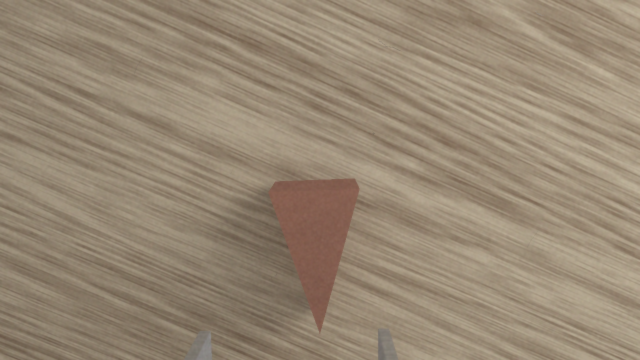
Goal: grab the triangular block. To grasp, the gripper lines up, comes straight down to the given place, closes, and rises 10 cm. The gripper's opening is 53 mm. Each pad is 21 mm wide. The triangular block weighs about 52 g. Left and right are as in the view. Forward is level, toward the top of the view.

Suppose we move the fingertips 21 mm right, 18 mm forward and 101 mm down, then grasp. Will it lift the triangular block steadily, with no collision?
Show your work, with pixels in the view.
Open fingertips: (295, 228) and (396, 227)
Their height above the table: 19 mm
Way in: a finger hits the triangular block at (291, 217).
Answer: No.

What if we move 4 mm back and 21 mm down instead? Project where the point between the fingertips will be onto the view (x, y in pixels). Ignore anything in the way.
(298, 341)

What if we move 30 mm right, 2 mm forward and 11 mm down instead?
(385, 337)

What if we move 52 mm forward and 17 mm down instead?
(296, 192)
